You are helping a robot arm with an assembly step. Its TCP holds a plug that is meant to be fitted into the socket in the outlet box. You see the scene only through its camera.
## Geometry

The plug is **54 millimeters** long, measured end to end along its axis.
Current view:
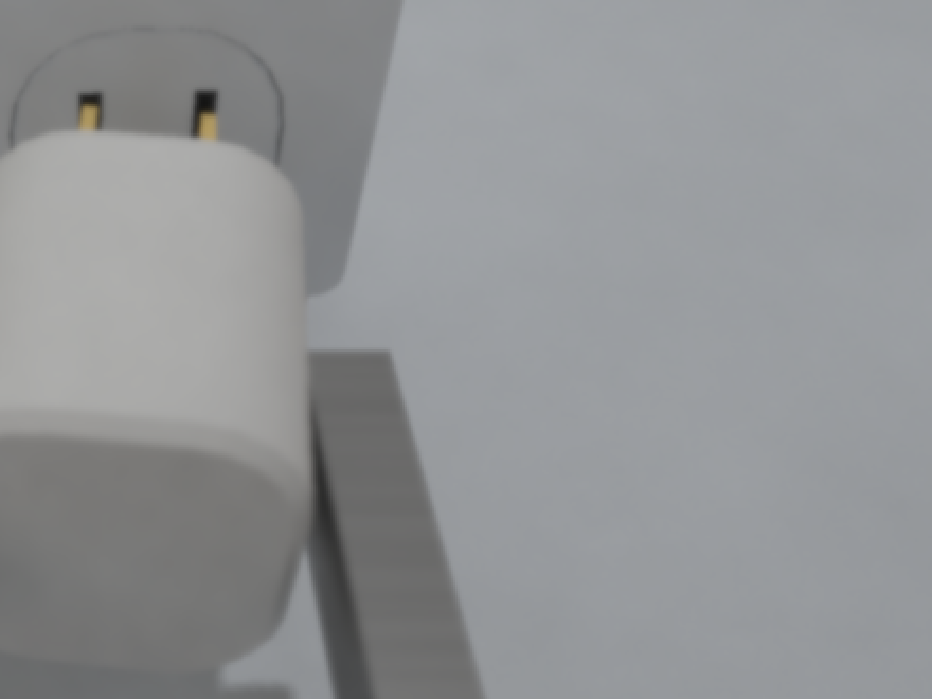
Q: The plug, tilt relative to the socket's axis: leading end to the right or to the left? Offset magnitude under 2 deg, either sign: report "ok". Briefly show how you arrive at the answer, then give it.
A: Leading end at (144, 172)
50 mm back along its center line: (108, 526)
If it were straight, that would be at (183, 529)
The difference has a component of 73.5 px to the left
At about 11.76 px/mm, that's 73.5 / 11.76 = 6.2 mm
Its rear end leans asin(6.2 / 50) = 7° that way, so its leading end points to the right
So: Right
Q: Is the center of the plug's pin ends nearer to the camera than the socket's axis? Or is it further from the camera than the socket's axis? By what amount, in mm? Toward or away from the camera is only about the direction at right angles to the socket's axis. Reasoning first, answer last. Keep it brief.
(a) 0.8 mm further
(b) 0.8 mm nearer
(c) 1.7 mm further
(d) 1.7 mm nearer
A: Leading end at (144, 172), socket at (144, 157)
Gap along the axis ≈ 4.8 mm
Pushed straight in, it lands at (141, 146)
Its miss has a component of 11.9 px nearer to the camera
Scale that way ≈ 7.18 px/mm
Offset = 11.9 / 7.18 = 1.7 mm
So: d
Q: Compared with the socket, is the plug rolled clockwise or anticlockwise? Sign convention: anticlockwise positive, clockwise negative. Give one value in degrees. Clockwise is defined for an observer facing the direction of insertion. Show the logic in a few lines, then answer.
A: Across its leading end, its midline runs from (80, 167) to (207, 177)
Matched to the socket, that would run from (80, 168) to (208, 175)
So it's rolled about 2° clockwise
So: -2
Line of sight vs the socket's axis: 36 deg
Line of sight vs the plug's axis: 37 deg
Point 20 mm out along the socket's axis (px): (157, 272)
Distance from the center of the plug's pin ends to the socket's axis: 1.7 mm
